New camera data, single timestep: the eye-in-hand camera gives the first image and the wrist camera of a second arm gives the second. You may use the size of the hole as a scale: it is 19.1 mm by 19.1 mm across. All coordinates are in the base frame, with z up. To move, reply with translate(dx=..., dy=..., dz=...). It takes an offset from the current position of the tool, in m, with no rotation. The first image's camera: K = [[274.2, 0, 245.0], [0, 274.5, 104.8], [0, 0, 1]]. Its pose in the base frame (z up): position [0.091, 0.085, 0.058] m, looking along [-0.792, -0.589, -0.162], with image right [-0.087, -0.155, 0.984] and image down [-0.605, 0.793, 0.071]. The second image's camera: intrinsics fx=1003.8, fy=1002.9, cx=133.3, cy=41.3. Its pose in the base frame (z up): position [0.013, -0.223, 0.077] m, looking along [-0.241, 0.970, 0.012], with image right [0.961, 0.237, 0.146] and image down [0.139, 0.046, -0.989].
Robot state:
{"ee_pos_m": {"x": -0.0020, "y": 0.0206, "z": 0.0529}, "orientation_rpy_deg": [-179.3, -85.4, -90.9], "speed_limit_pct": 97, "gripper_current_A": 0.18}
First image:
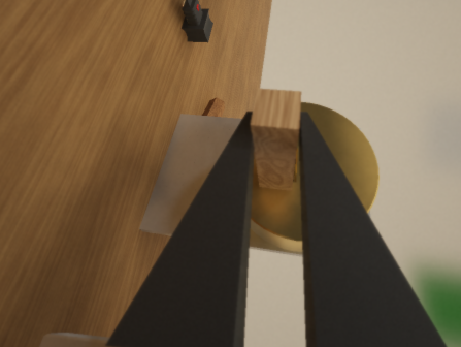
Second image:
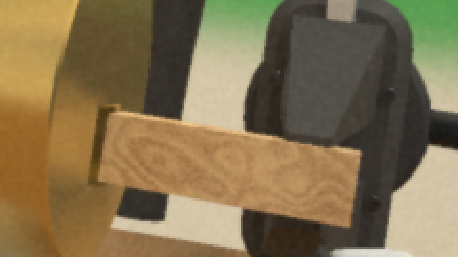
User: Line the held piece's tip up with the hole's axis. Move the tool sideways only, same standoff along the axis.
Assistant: translate(dx=0.0000, dy=-0.0068, dz=0.0002)
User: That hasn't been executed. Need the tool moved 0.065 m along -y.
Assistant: translate(dx=0.0000, dy=-0.0650, dz=0.0000)
